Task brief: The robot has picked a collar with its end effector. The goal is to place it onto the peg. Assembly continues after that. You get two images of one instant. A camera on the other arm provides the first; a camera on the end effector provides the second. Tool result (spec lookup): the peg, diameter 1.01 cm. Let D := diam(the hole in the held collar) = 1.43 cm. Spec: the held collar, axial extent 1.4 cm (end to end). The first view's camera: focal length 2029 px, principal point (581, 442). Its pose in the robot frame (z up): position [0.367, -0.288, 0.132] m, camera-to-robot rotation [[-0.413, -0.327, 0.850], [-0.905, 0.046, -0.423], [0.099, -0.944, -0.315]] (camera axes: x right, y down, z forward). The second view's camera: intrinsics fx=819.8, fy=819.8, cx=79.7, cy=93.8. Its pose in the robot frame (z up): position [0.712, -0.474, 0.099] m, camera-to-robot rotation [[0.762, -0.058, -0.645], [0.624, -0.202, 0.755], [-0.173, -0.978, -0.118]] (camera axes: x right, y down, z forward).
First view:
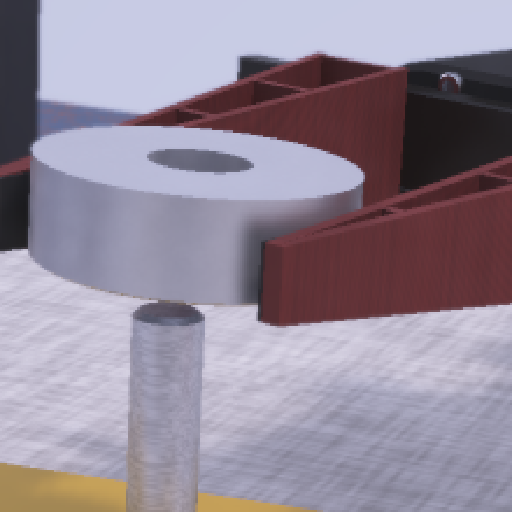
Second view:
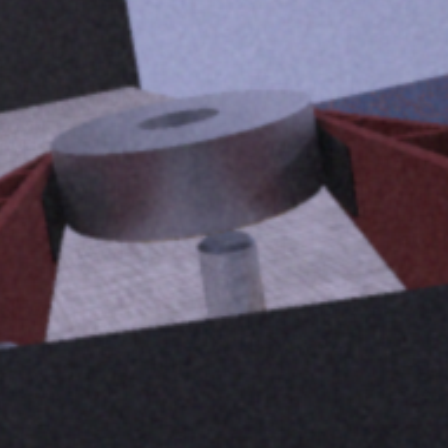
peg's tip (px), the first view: (168, 309)
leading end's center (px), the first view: (194, 260)
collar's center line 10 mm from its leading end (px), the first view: (198, 189)
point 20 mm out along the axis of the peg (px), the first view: (173, 168)
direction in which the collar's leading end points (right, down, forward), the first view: [-0.12, 0.94, 0.32]
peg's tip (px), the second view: (225, 238)
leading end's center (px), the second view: (192, 197)
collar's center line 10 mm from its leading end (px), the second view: (181, 141)
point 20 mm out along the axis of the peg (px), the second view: (207, 126)
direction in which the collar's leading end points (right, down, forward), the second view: [0.20, 0.97, 0.12]
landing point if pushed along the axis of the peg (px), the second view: (199, 242)
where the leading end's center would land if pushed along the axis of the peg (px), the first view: (191, 316)

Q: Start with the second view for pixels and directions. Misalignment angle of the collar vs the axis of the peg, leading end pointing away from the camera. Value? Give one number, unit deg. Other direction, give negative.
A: 0

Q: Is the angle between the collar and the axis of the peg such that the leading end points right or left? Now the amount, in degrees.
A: right, 1°

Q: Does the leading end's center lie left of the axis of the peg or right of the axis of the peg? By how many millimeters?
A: left, 4.4 mm

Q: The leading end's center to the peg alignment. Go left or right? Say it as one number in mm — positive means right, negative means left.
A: 4.4
